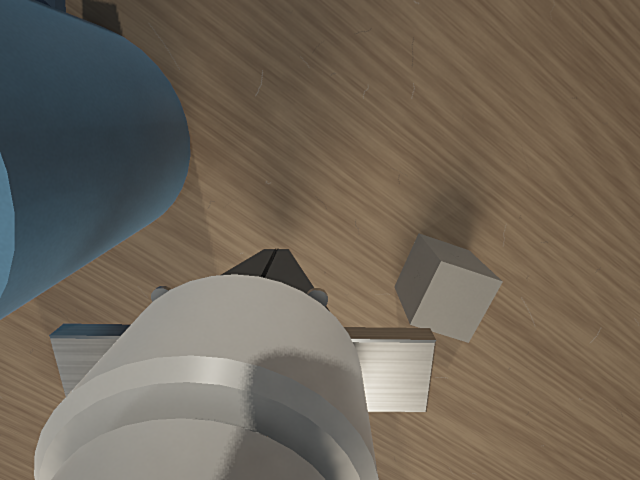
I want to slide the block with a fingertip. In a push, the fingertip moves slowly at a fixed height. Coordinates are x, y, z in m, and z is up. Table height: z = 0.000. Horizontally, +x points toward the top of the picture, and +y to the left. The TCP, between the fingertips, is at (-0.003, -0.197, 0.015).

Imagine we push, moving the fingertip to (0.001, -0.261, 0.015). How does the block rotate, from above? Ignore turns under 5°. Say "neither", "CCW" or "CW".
CW

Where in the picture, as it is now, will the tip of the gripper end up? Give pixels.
(433, 256)

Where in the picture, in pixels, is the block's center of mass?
(442, 284)
